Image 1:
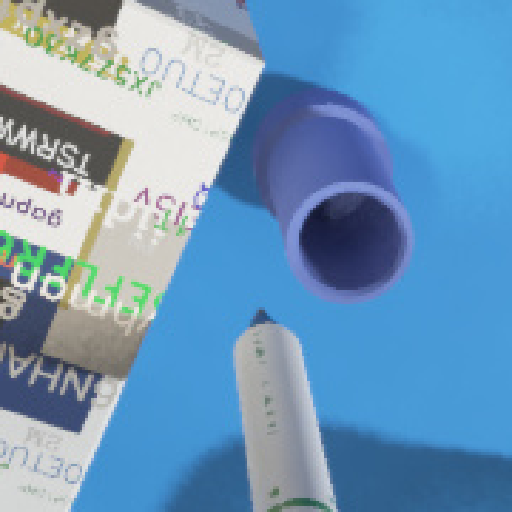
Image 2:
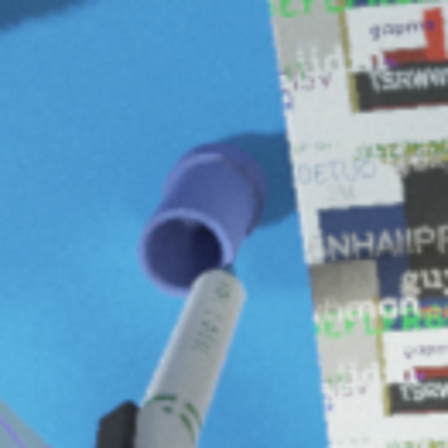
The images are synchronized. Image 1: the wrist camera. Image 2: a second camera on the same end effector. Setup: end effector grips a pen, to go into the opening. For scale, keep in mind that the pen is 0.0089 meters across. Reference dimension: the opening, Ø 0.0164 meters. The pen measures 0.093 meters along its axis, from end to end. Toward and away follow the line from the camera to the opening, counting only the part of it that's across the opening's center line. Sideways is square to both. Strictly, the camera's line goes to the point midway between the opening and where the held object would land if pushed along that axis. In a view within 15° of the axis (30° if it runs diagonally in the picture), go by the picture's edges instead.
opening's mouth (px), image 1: (350,244)
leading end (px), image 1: (260,311)
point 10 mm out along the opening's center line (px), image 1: (359,269)
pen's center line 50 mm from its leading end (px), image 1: (293,502)
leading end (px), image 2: (230,264)
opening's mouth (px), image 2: (184,254)
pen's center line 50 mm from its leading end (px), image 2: (177,400)
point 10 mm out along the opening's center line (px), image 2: (174,273)
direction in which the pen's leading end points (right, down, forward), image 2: [0.18, -0.51, 0.84]
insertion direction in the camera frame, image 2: [0.18, -0.52, 0.84]
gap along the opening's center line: 24.0 mm
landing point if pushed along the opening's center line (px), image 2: (249,218)
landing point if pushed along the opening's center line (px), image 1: (247,245)
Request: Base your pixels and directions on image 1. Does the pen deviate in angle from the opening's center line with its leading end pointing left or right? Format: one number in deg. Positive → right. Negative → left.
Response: 1
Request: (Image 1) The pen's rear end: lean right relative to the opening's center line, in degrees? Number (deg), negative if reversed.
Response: -1
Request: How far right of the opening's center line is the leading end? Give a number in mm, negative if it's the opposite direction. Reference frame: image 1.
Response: -15.6
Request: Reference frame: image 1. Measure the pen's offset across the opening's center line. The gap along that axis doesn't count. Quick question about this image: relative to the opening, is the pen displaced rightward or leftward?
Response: It's displaced leftward.
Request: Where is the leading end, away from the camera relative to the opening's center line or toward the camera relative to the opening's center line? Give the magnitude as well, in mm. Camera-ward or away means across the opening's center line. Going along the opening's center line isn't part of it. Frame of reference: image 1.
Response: toward, 4.2 mm
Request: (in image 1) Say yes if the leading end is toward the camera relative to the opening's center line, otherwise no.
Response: yes
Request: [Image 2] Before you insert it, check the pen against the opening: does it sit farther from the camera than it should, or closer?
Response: Closer
